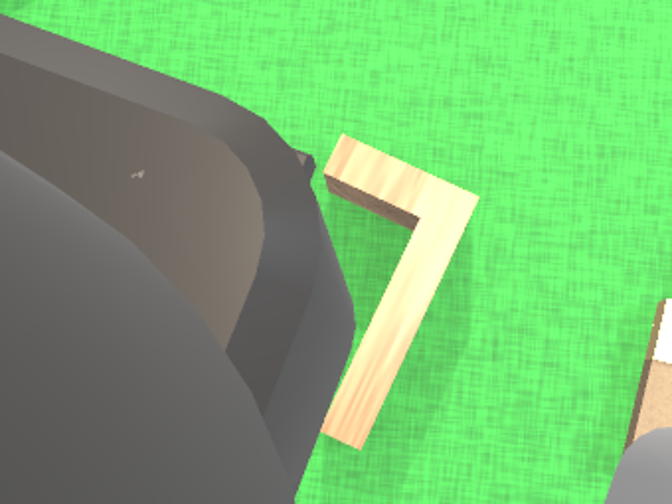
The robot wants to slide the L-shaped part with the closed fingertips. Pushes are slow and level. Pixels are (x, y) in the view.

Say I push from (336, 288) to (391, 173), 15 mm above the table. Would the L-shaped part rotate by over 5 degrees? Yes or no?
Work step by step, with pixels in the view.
In the view, it goes mostly up.
The center of mass is at (394, 278).
The push's line passes left of the center of mass.
Pushing up, left of the center of mass, turns it clockwise.
Answer: Yes
